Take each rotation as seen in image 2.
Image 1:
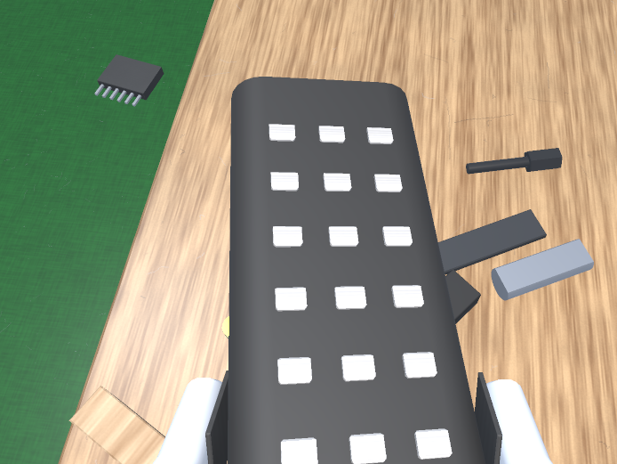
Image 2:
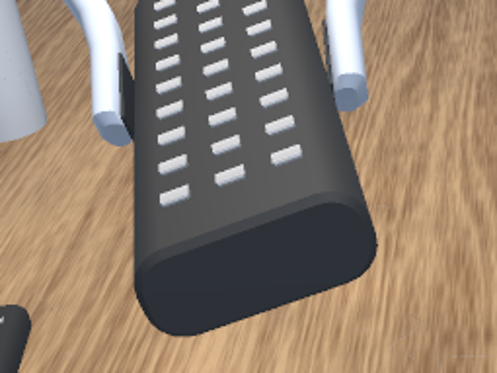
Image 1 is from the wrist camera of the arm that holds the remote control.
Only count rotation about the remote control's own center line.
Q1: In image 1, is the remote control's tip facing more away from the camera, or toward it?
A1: Away

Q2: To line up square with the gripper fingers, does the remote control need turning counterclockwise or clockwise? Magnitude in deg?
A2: Clockwise, 9 deg
